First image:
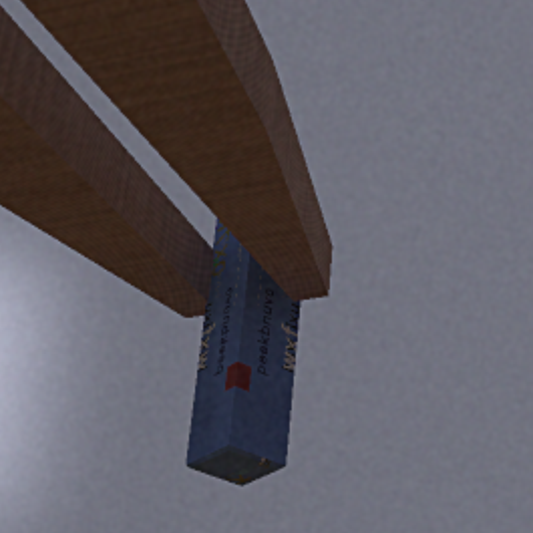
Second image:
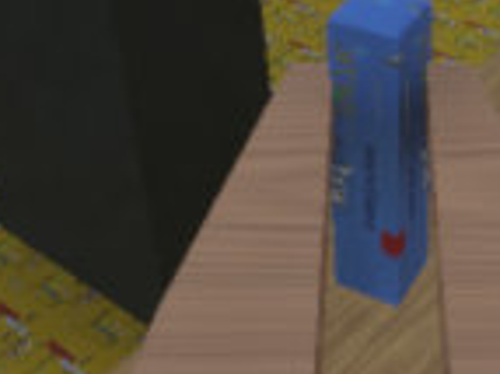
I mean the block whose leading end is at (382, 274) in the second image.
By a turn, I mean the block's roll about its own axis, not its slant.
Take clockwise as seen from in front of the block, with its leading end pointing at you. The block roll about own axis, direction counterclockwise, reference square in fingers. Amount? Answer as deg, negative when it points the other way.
27

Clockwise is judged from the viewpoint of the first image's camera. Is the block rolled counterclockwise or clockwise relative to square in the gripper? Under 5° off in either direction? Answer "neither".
Counterclockwise

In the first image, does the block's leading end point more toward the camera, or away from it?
Toward

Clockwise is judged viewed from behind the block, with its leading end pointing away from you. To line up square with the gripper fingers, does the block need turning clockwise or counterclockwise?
Counterclockwise
